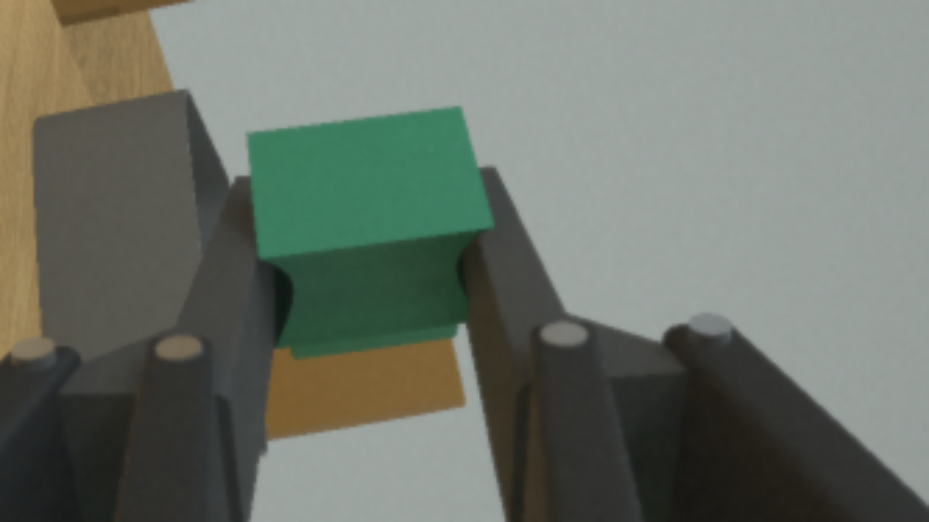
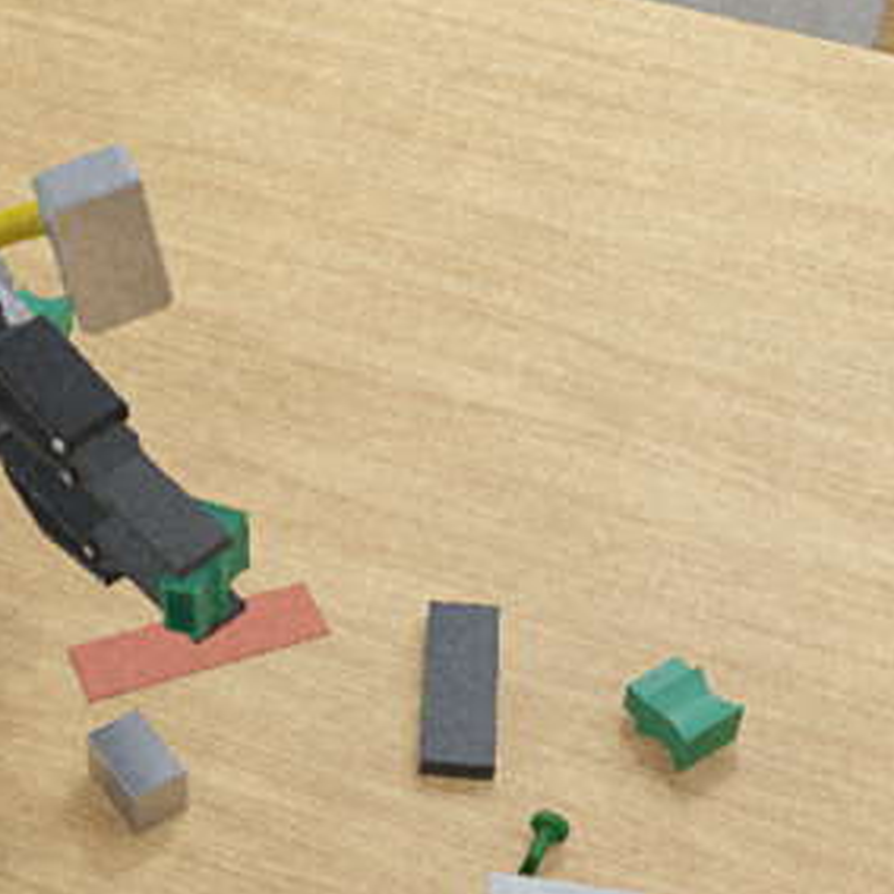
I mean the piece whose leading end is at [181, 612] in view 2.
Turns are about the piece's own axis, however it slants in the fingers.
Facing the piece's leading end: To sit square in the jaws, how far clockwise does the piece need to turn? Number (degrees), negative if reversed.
-7

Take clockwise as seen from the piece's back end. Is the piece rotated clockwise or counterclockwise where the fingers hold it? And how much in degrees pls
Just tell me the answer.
7° counterclockwise

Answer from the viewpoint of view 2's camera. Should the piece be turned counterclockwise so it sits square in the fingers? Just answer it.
yes

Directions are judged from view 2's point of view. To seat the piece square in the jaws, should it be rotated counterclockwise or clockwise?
counterclockwise
